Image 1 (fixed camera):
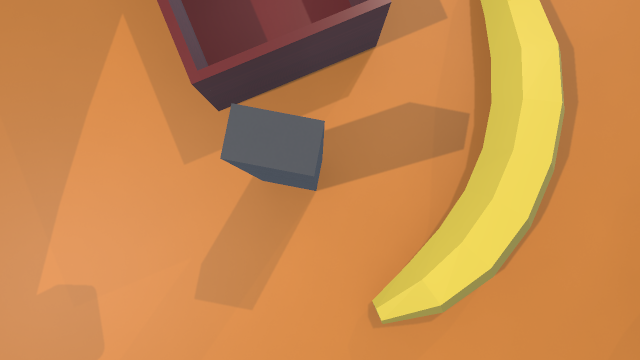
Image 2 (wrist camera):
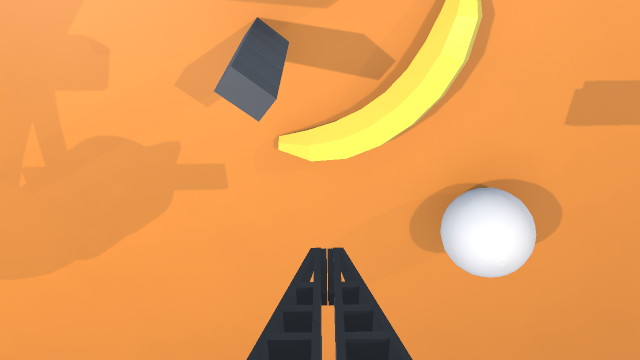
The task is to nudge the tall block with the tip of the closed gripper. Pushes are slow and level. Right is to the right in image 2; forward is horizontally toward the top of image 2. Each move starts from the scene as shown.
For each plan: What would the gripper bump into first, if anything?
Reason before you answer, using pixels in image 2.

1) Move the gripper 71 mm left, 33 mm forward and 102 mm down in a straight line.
Path of the gripper's tip: (327, 254) to (156, 28)
Height above the table: 208 mm to 106 mm
Nothing is in the way.
Answer: Nothing

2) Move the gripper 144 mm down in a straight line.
Path of the gripper's tip: (327, 254) to (324, 71)
Height above the table: 208 mm to 65 mm
Nothing is in the way.
Answer: Nothing
